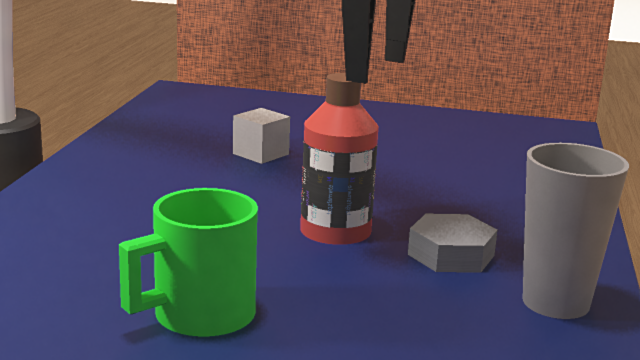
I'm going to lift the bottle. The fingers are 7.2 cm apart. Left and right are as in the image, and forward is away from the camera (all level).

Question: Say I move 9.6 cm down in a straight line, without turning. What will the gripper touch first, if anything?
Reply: Nothing
